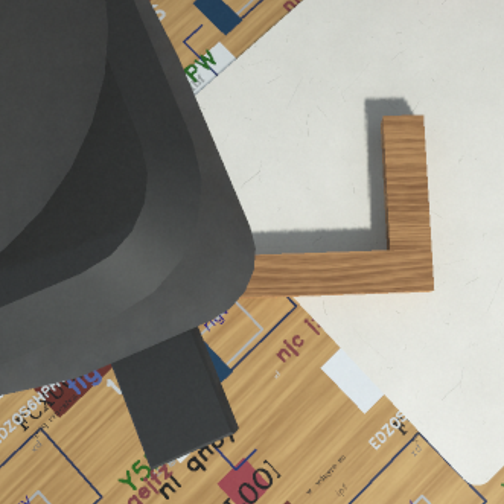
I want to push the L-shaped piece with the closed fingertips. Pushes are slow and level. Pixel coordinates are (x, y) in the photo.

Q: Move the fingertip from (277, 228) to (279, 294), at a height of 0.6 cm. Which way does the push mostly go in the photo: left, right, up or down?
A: down

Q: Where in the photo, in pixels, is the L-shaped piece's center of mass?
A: (354, 239)

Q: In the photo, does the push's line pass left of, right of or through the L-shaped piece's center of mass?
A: Left of it

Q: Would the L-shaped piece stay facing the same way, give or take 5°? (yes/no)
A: no
